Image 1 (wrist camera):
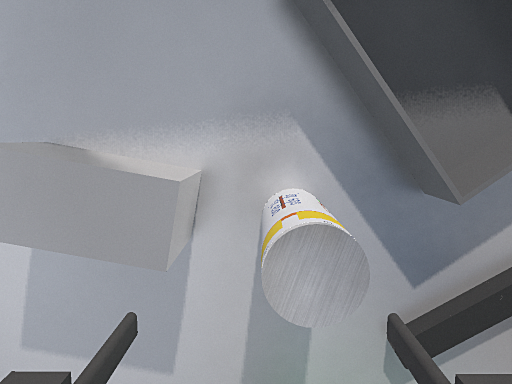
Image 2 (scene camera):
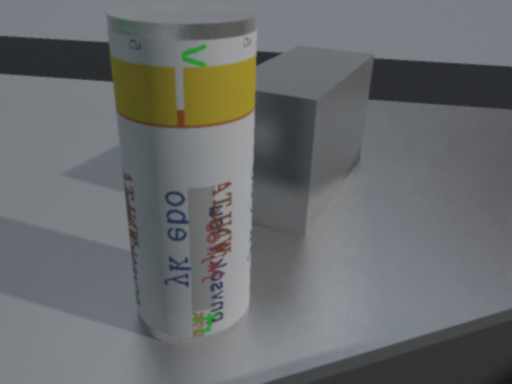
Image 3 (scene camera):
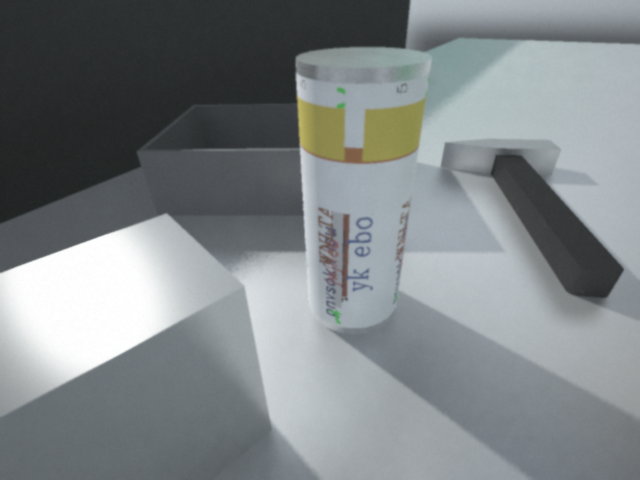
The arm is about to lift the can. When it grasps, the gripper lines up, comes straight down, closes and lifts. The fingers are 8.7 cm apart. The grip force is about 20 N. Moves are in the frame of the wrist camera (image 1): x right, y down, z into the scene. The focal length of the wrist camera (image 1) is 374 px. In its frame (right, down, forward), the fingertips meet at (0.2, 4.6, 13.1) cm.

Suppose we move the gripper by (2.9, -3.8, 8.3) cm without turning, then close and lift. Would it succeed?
No

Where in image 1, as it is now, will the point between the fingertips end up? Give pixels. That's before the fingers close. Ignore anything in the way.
(309, 206)

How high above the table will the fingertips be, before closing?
9.8 cm
